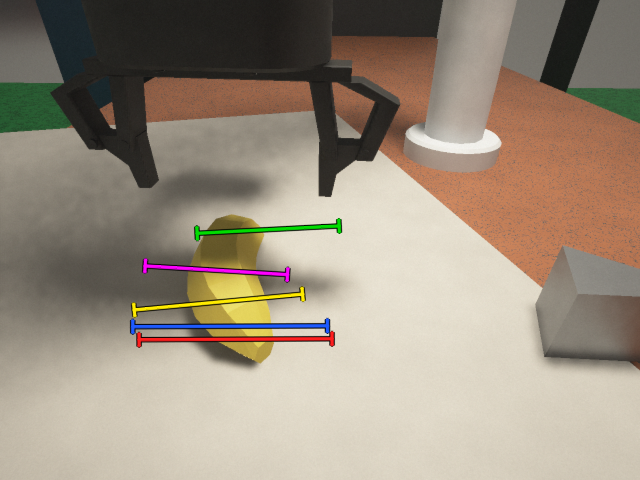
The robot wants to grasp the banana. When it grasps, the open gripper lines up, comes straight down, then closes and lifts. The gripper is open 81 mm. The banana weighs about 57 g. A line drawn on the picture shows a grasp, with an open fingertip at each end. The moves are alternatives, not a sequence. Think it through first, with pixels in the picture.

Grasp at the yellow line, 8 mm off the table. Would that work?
Open fingertips: (134, 309) and (302, 294)
Way in: clear.
The fingers overlap it by 22 mm from their tips.
Width at the pads: 35 mm
Once gripped, the pads press on it head-on.
Weight: about 57 g
Center of mass: (230, 270), 17 mm horizontally from the middle of where it's gripped
The pads can hold that.
Answer: Yes.

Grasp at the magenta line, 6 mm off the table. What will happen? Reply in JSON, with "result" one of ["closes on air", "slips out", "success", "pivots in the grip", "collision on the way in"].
Open fingertips: (145, 265) and (287, 274)
Way in: clear.
The fingers overlap it by 24 mm from their tips.
Width at the pads: 35 mm
Once gripped, the pads press on it about 5° from head-on.
Weight: about 57 g
Center of mass: (230, 270), 12 mm horizontally from the middle of where it's gripped
The pads can hold that.
Answer: {"result": "success"}
